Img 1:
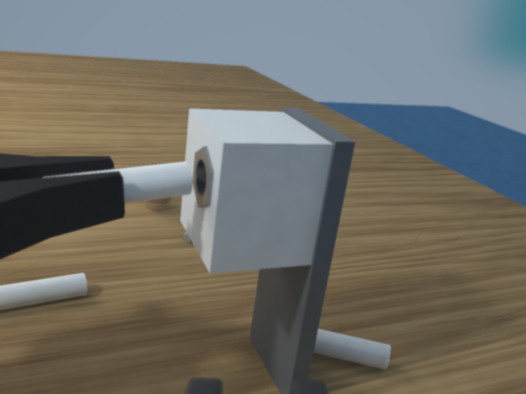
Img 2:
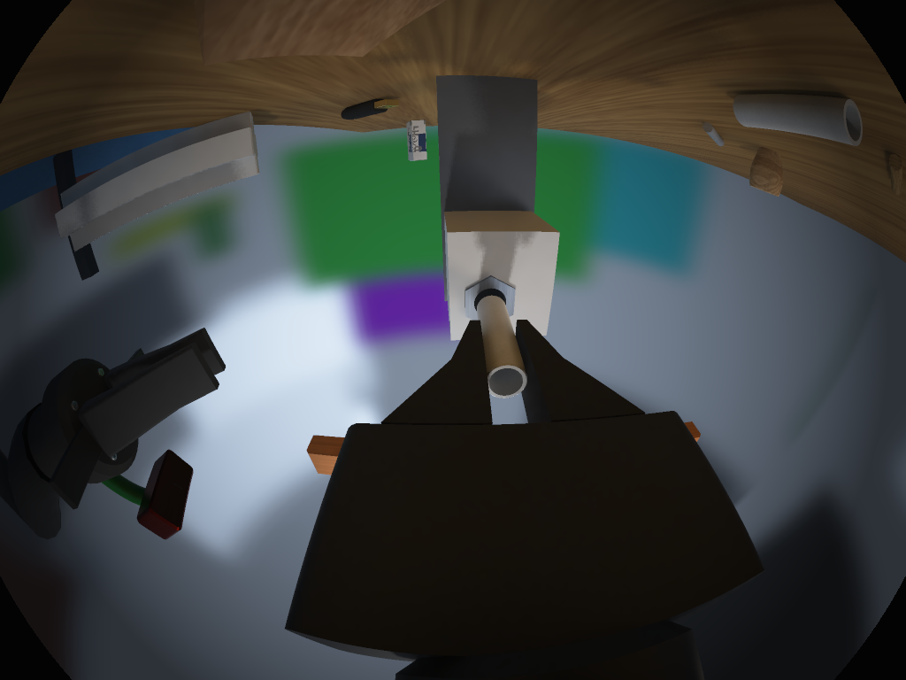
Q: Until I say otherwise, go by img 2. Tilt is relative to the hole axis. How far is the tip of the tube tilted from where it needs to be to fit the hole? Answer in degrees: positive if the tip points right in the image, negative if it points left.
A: +2°
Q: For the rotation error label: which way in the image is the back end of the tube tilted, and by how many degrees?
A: Left, 2°
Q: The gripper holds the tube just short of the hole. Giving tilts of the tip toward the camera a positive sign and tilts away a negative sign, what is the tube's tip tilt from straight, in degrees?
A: -6°
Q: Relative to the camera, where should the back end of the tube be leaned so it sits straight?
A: Away from the camera
